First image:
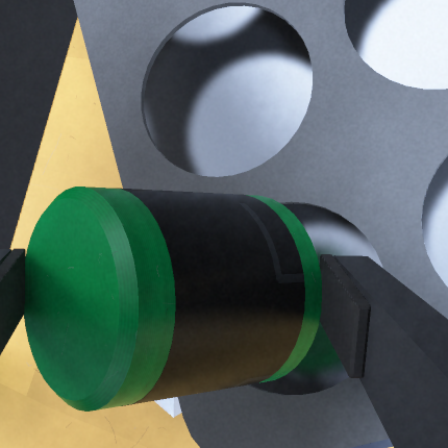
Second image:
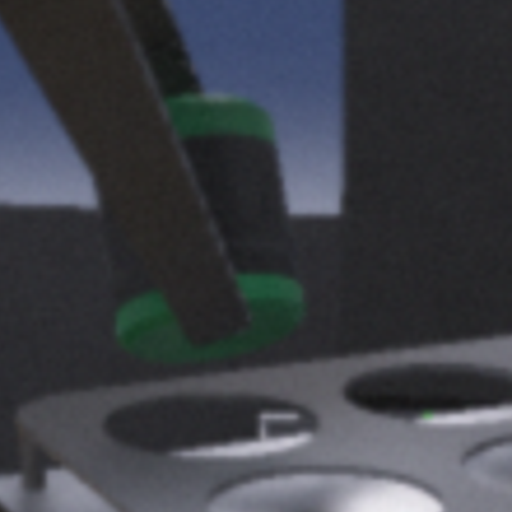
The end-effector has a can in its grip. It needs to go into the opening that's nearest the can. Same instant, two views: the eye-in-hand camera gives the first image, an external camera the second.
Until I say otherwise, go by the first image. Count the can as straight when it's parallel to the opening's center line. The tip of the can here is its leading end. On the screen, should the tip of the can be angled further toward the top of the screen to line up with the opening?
No
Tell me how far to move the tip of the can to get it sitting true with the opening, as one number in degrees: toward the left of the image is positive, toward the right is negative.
31°
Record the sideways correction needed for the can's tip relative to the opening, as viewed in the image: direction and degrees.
Left, 31°
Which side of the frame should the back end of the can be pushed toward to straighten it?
Right
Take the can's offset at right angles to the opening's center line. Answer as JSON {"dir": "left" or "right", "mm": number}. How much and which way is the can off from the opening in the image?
{"dir": "left", "mm": 2.0}
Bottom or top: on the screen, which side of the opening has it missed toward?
top
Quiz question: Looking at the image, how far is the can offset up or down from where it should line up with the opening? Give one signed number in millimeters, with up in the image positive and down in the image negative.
+0.9 mm
